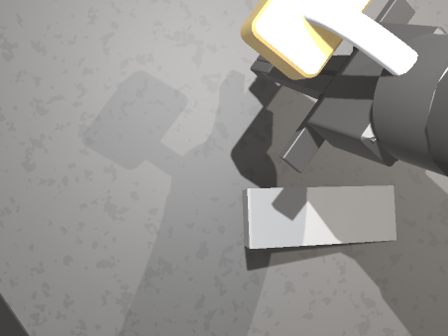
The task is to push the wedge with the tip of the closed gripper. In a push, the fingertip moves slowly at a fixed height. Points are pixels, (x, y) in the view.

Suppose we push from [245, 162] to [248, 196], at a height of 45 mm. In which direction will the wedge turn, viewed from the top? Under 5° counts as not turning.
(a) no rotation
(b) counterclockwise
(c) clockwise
b
